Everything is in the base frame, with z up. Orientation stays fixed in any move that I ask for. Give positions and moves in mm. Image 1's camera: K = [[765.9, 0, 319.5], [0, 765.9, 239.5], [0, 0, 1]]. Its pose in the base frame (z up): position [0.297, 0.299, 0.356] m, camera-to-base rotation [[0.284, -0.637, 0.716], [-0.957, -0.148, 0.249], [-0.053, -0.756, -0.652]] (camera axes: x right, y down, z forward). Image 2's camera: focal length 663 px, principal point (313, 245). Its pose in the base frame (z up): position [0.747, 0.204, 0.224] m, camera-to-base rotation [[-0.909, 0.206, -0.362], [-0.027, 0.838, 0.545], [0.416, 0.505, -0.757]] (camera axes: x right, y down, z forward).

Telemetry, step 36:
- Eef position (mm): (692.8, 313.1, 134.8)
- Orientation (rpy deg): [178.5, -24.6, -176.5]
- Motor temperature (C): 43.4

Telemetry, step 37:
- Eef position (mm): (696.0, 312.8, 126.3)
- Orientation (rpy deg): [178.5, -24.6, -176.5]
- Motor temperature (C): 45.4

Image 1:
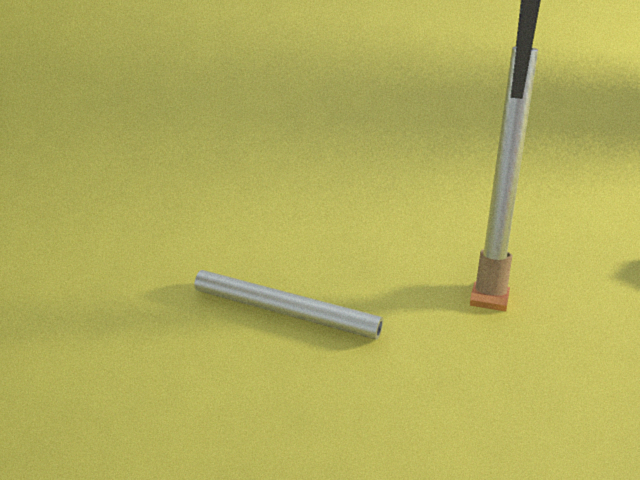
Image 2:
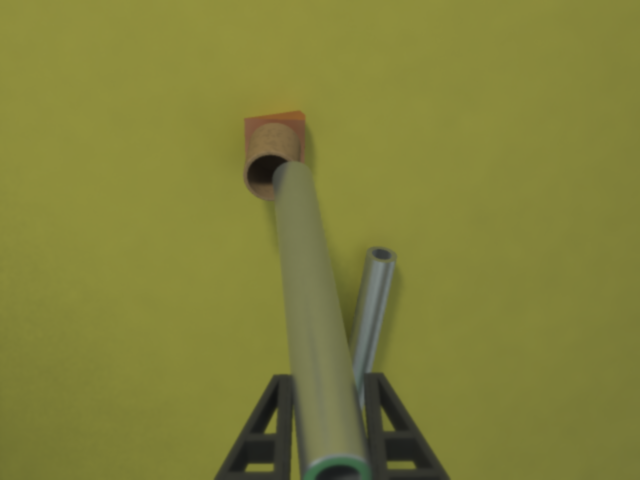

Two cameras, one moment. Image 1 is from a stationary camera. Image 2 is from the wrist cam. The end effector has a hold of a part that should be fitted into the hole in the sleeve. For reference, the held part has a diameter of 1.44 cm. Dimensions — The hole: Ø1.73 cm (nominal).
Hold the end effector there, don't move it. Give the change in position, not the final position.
(0.0, 0.0, 0.0)

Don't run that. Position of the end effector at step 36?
(692.8, 313.1, 134.8)
